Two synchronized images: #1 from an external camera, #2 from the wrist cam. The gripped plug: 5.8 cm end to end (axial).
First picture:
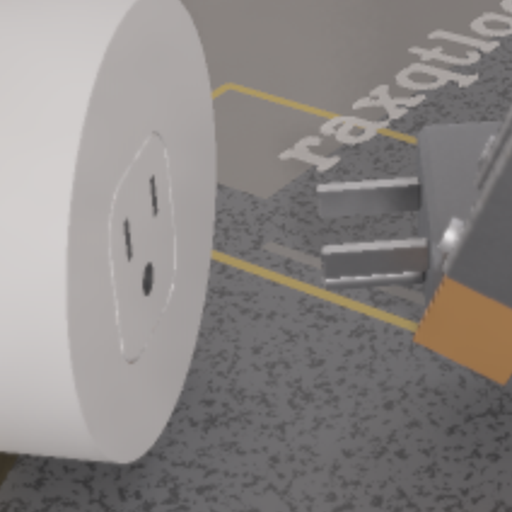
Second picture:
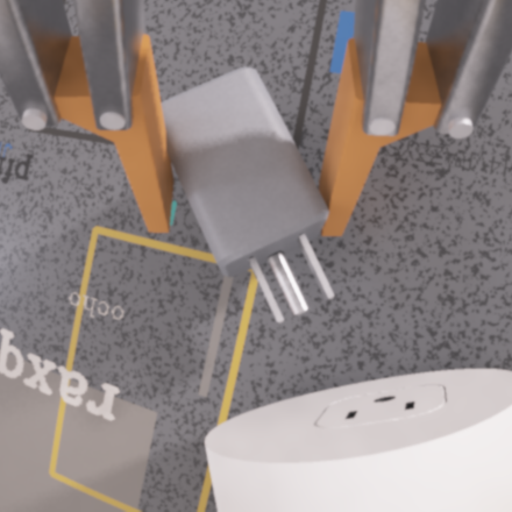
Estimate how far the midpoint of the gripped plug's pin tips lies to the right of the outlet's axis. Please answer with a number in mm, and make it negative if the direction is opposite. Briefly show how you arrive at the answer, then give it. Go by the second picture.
Leading end at (304, 312), outlet at (382, 405)
Gap along the axis ≈ 23.4 mm
Pushed straight in, it lands at (320, 406)
Its miss has a component of 61.2 px left
Scale that way ≈ 4.34 px/mm
Offset = 61.2 / 4.34 = 14.1 mm
Answer: -14.1

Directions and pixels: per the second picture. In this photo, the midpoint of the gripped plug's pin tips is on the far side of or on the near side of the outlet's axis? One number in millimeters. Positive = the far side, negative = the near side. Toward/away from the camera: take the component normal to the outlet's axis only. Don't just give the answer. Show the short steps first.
The second picture: leading end at (304, 312), outlet at (382, 405)
The first picture: leading end at (320, 252), outlet at (144, 246)
Let g be the gap along the axis, d the offset away from the second picture's camera, and s the offset to the right in the second picture
s ≈ -14.1 mm
In the second picture it looks 25.1 mm out along the axis: 0.98 g + 0.21 d + 0.01 s = 25.1
In the first picture it looks -1.2 mm across the axis (down is positive): 0.73 d + 0.68 s = -1.2
Solving: g = 23.3 mm, d = 11.5 mm
Answer: 11.5

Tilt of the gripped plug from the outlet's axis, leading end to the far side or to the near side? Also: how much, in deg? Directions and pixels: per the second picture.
near side, 2°

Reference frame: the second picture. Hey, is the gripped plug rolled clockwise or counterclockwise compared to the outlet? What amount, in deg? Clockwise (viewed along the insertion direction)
counterclockwise, 18°

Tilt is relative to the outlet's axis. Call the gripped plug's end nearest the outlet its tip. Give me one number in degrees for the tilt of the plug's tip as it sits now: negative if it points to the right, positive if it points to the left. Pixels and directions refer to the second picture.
-15°

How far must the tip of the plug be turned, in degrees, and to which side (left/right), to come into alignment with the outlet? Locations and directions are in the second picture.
15 degrees, left
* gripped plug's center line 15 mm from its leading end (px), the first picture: (414, 245)
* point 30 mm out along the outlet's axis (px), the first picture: (338, 261)
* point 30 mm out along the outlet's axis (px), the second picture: (359, 272)
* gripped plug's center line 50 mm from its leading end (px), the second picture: (219, 133)
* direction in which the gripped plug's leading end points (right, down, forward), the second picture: [0.41, 0.88, -0.24]
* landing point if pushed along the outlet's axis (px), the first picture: (179, 242)
